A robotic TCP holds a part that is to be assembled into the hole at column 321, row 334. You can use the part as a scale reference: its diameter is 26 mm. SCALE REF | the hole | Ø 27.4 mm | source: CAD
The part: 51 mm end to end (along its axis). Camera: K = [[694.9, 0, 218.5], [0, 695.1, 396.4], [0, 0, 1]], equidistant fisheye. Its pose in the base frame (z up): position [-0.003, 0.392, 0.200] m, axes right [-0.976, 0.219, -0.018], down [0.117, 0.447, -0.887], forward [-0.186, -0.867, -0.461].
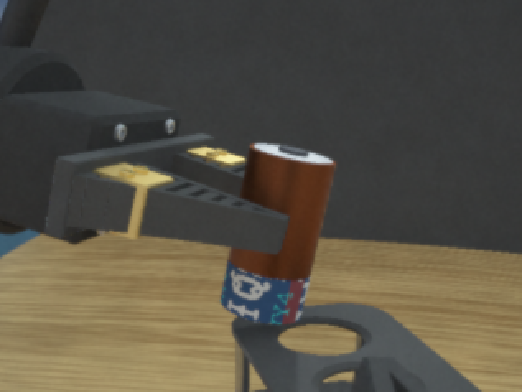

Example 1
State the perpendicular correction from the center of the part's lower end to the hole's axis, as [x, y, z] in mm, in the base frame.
[-16.9, 10.8, 0.0]
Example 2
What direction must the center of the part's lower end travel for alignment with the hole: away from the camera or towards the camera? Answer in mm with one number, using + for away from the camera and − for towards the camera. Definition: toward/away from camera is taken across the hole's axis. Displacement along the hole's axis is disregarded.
-4.9
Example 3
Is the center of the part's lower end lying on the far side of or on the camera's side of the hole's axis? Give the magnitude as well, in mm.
Far side, 4.9 mm
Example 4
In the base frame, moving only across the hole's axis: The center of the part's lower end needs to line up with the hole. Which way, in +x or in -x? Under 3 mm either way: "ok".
-x
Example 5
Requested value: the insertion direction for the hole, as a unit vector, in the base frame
[0.00, 0.00, -1.00]
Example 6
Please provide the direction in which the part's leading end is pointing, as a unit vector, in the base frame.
[0.18, -0.06, -0.98]
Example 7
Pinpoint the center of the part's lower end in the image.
(260, 308)
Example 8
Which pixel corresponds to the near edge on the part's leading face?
(258, 323)
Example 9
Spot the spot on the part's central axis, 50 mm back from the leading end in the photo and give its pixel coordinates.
(293, 153)
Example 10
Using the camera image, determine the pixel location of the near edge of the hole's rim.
(323, 352)
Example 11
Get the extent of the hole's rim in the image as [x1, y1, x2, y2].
[278, 318, 365, 352]
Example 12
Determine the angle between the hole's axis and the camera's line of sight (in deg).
68 deg
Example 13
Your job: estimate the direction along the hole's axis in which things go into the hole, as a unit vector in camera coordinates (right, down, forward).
[0.02, 0.89, 0.46]
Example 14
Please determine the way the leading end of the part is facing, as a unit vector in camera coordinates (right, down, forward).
[-0.17, 0.86, 0.47]
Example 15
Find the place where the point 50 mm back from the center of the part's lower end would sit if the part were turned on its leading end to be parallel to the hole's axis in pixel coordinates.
(260, 149)
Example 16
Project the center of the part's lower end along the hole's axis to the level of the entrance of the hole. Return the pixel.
(260, 326)
